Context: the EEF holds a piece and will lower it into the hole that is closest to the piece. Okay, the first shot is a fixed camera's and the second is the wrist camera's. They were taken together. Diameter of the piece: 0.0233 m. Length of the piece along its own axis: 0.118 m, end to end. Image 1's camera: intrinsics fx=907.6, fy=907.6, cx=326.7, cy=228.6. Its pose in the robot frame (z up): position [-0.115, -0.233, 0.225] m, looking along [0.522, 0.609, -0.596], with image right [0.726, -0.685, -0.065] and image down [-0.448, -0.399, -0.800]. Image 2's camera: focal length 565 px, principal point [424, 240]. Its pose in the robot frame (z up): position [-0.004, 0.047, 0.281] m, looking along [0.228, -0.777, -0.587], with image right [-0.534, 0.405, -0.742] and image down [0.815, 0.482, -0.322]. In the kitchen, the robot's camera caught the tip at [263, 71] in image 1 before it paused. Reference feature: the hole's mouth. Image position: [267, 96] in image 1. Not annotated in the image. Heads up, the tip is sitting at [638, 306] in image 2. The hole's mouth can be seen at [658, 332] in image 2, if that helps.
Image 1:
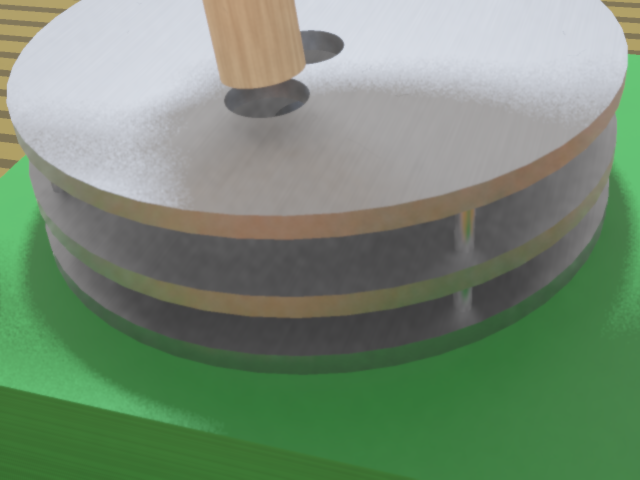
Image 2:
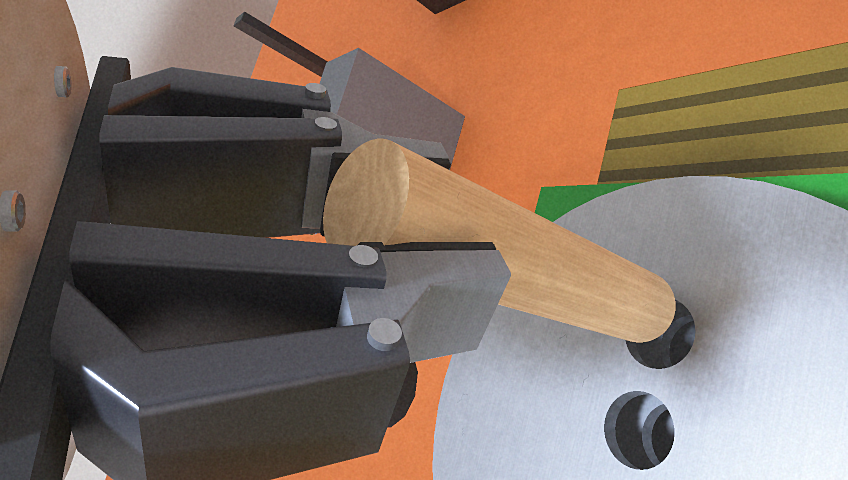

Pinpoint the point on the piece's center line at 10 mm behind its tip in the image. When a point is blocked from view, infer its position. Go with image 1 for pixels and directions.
[255, 35]
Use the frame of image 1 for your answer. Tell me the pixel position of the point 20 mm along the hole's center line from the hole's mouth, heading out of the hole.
[259, 30]
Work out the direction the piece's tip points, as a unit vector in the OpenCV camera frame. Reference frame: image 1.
[0.15, 0.85, 0.50]
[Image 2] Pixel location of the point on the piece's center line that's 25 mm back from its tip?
[602, 292]
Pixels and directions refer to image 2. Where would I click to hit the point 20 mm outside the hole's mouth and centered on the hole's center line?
[626, 317]
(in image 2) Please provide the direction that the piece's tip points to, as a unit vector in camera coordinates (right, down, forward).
[0.68, 0.24, 0.69]
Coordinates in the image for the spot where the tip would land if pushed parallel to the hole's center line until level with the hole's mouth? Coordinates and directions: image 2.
[655, 314]
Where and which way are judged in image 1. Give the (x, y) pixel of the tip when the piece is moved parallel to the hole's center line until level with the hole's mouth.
[267, 107]
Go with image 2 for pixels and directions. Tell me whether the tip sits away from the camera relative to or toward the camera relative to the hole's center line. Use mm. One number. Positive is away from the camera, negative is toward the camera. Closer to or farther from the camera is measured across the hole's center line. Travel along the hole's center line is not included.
3.7
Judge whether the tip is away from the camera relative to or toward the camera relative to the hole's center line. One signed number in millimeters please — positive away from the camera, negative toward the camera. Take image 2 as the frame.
3.7
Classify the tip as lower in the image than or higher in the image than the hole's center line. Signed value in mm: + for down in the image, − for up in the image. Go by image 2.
-4.9
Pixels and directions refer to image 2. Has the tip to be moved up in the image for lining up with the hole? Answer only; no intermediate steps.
No
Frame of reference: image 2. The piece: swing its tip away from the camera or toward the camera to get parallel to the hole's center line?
Toward
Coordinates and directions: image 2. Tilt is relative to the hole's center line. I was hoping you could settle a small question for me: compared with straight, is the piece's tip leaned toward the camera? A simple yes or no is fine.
No
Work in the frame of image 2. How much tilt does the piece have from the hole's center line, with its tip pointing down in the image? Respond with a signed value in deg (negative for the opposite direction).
-2
